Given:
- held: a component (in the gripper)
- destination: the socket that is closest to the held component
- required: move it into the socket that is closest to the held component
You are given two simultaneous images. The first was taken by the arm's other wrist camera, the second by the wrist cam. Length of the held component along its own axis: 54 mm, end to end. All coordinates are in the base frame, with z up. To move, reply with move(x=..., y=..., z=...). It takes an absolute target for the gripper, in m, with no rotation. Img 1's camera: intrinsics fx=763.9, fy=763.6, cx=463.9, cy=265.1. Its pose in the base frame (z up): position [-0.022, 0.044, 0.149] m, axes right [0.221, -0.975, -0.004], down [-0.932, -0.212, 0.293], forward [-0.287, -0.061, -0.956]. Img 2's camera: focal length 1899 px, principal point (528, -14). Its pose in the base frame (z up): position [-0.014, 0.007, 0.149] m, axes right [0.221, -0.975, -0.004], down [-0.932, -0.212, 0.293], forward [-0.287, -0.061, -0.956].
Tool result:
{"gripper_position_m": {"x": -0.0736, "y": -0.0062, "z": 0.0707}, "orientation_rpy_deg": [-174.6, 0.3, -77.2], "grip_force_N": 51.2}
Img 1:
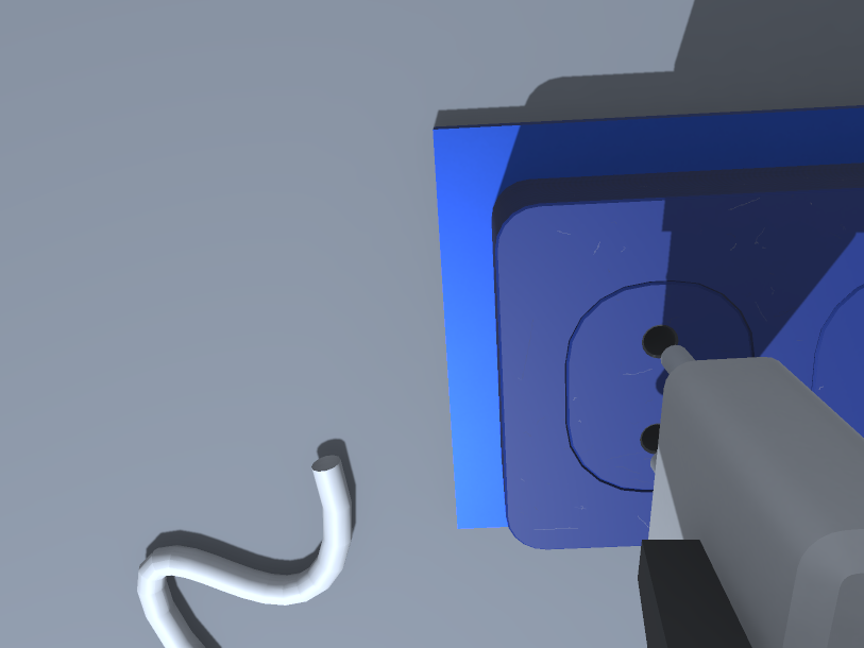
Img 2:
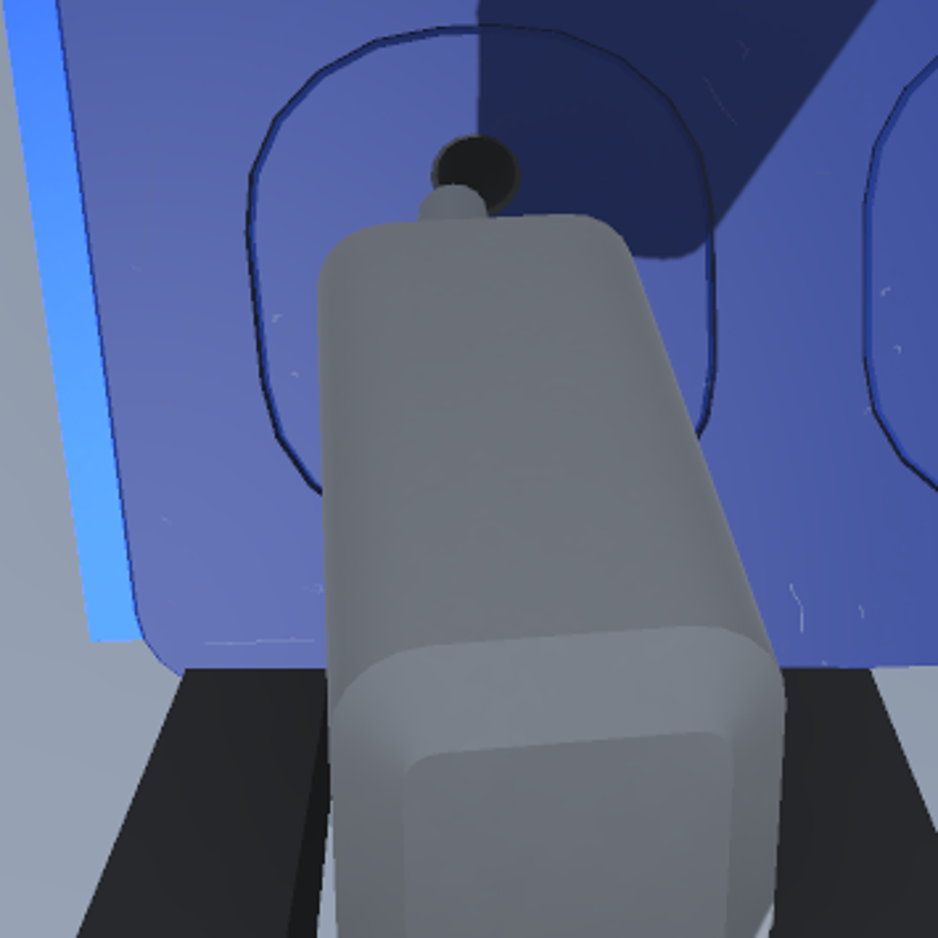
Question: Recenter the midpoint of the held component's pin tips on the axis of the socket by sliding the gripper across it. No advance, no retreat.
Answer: move(x=-0.0759, y=-0.0084, z=0.0707)
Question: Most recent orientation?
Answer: [-174.6, 0.3, -77.2]
